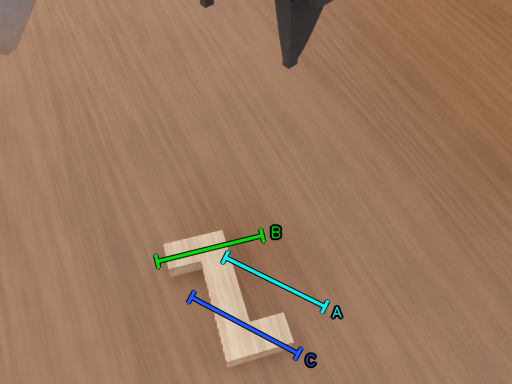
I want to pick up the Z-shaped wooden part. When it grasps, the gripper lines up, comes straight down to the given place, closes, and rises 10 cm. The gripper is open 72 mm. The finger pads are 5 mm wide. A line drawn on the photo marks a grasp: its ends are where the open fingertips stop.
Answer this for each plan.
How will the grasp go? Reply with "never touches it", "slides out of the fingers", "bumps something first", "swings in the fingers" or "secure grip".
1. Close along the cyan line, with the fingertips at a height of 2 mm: bumps something first
